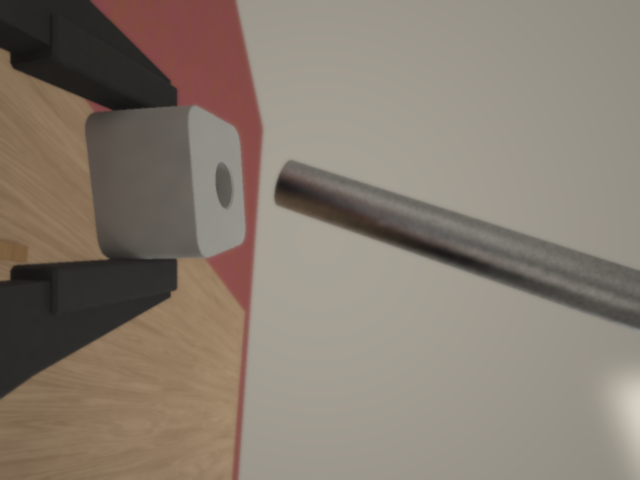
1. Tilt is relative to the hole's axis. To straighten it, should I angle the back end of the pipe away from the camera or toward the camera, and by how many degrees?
Away from the camera, 9.5 degrees

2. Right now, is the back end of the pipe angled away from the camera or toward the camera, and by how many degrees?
Toward the camera, 9.5 degrees

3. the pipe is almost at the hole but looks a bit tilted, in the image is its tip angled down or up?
its tip is angled up.

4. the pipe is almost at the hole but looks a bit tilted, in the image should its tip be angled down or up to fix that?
its tip should be angled down.

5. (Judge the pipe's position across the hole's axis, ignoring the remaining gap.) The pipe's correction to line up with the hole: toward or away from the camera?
Away
